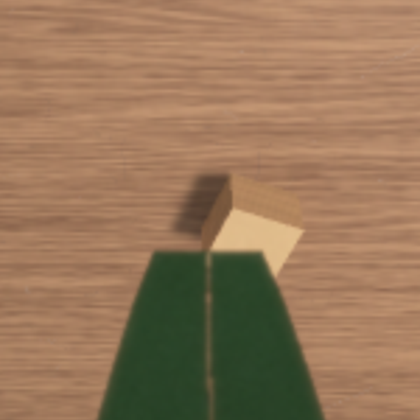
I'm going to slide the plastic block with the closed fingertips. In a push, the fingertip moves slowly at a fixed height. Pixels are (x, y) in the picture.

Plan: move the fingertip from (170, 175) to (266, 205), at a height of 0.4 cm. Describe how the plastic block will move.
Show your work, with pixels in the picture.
In the picture, it goes mostly right.
The center of mass is at (250, 229). Projected to the push's height, it's at (250, 219).
The push's line passes above the center of mass.
Pushing right, above the center of mass, turns it clockwise.
Answer: It slides, and turns clockwise by about 50° (seen from above).
